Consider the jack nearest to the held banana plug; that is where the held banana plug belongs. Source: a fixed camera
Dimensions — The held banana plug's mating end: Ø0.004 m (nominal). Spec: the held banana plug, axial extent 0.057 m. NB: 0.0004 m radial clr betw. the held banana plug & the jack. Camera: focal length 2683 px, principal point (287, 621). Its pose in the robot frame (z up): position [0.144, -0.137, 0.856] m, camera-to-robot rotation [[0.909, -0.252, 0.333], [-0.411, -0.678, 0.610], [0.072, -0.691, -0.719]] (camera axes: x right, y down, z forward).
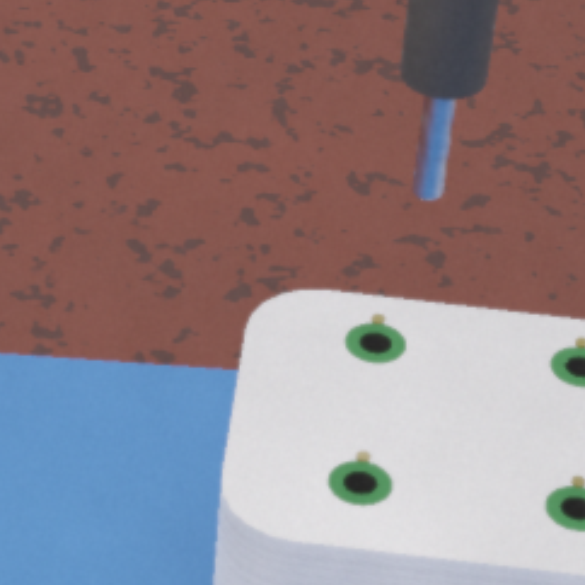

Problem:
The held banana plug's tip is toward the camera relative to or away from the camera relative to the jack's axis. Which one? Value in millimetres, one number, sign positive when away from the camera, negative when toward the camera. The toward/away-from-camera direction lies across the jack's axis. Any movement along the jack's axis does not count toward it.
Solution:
8.3

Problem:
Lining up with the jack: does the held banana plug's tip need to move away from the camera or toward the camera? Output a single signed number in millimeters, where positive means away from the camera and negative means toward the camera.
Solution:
-8.3

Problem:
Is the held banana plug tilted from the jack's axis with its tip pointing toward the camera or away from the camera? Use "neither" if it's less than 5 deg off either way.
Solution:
neither

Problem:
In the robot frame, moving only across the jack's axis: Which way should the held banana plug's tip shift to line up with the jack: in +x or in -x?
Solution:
-x

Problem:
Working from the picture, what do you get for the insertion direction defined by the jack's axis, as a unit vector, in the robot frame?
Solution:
[0.00, 0.00, -1.00]

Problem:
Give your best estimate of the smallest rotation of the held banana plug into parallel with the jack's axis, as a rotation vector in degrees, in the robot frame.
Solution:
[0, 0, 0]
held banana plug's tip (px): (427, 193)
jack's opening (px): (360, 483)
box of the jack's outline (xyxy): [342, 471, 377, 495]
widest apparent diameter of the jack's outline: 35 px
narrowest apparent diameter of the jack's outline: 24 px
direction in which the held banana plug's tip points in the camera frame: [-0.07, 0.69, 0.72]

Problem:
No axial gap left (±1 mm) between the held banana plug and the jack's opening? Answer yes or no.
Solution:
no
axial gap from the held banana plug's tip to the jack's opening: 43.1 mm
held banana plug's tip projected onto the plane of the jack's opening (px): (392, 446)
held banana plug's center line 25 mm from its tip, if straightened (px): (450, 24)
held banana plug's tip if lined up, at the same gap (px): (392, 229)
